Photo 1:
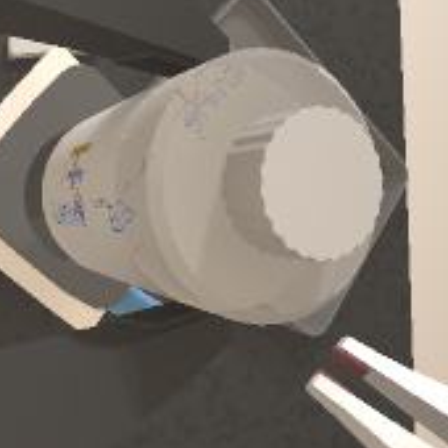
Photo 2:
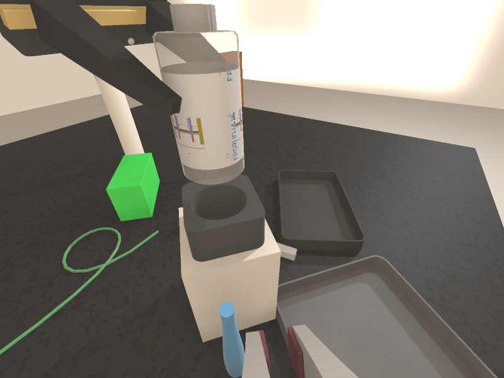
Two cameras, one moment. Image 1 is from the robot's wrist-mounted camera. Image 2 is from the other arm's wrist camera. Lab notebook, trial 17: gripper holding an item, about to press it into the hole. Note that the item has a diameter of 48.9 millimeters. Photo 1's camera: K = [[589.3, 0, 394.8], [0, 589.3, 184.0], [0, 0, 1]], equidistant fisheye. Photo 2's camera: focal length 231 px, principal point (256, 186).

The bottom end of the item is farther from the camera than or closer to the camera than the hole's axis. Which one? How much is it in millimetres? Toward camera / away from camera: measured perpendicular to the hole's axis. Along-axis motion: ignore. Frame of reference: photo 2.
0.4 mm farther
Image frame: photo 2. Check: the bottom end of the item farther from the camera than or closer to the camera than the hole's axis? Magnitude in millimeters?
0.4 mm farther
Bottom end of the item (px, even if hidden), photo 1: (116, 193)
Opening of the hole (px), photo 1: (91, 195)
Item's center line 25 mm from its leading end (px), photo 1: (144, 192)
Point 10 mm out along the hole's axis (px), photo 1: (98, 195)
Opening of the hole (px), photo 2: (219, 200)
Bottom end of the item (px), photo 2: (214, 168)
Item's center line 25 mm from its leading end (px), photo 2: (210, 140)
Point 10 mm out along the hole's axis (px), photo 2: (218, 191)
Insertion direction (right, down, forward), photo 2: [0.01, 0.82, 0.58]
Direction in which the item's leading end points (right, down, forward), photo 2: [0.01, 0.81, 0.58]
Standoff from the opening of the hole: 32.8 mm
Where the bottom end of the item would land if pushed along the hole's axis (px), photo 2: (218, 200)
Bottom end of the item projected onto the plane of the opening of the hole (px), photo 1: (89, 195)
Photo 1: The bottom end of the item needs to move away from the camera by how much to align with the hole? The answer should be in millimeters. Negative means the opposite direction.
0.6
